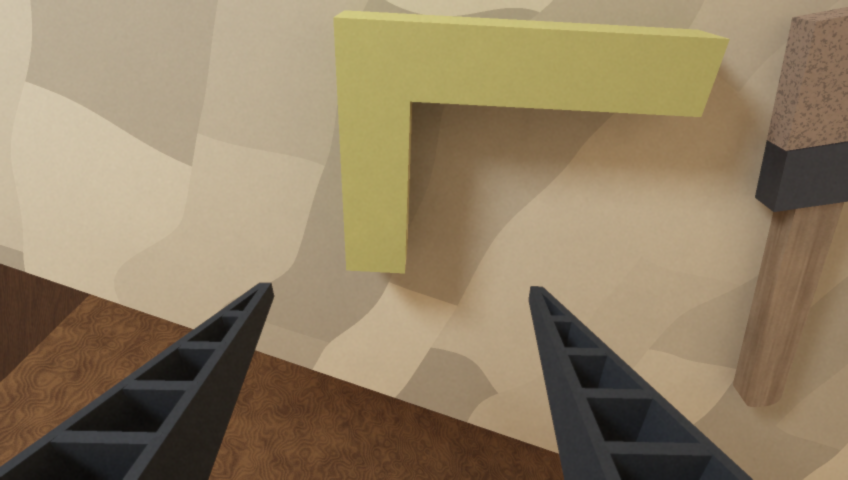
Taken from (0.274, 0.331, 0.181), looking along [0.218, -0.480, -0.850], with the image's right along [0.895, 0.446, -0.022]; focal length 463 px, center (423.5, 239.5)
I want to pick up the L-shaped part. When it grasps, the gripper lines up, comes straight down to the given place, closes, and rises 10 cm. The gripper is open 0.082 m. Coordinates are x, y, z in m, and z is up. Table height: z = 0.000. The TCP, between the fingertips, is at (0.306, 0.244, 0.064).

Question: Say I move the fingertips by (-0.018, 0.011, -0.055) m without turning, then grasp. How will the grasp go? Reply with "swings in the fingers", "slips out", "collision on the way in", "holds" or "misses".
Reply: holds

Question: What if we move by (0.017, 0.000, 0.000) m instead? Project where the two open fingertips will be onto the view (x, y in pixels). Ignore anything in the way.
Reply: (322, 308) and (572, 311)

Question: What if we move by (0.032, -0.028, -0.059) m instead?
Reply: (358, 277) and (532, 280)

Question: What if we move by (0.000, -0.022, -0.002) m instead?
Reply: (256, 330) and (492, 333)
